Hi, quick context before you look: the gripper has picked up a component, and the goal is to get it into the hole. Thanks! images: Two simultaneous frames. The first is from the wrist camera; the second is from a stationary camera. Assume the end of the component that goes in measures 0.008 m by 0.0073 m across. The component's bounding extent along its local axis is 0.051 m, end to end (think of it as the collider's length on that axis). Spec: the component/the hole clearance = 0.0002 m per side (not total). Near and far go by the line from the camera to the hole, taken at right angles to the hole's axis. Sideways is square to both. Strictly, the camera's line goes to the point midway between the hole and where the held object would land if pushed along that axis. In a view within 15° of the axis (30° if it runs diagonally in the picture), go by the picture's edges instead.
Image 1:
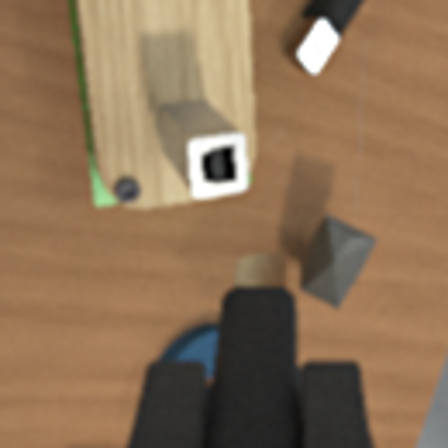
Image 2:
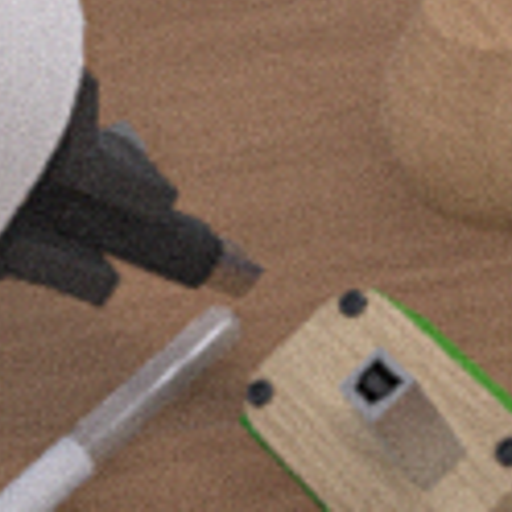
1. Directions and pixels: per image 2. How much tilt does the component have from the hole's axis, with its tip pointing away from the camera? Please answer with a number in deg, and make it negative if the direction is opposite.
3
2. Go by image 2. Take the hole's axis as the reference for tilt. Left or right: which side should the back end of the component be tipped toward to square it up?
Right
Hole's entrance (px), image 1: (218, 165)
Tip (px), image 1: (261, 276)
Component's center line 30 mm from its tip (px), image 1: (255, 394)
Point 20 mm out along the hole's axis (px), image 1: (250, 201)
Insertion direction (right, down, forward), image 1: [-0.35, -0.39, 0.85]
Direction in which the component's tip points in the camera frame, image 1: [0.00, -0.43, 0.90]
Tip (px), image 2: (242, 273)
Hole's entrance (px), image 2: (376, 383)
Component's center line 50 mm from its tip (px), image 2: (52, 195)
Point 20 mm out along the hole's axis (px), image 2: (334, 326)
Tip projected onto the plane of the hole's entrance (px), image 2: (347, 411)
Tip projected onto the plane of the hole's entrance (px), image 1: (182, 171)
